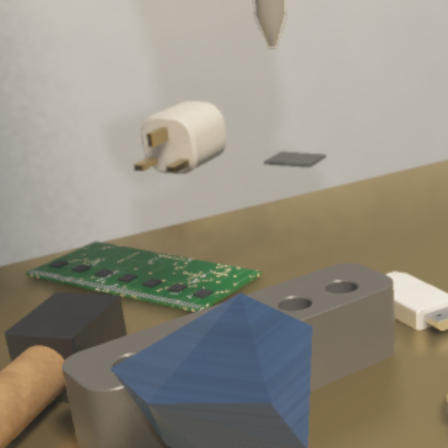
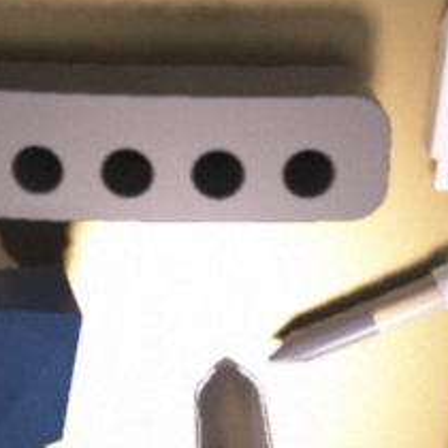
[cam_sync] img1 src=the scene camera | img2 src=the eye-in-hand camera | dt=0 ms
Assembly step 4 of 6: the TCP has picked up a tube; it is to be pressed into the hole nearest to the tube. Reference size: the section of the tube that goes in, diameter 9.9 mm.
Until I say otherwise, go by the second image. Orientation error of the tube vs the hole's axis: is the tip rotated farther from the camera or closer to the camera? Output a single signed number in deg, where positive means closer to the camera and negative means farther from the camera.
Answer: 1

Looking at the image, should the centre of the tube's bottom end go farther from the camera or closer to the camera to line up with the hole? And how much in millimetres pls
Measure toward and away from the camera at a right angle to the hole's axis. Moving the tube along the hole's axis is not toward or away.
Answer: Farther, 1 mm

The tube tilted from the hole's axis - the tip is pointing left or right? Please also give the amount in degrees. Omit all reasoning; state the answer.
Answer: Left, 1 deg
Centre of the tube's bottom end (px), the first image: (272, 48)
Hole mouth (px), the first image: (294, 303)
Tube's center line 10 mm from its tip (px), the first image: (270, 13)
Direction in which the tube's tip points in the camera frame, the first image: [0.02, 0.90, 0.43]
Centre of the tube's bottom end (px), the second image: (226, 363)
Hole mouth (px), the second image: (218, 174)
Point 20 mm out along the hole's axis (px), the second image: (219, 207)
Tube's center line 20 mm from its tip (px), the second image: (233, 441)
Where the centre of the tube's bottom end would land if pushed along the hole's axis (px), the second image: (218, 172)
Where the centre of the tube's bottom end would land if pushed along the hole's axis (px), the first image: (293, 302)
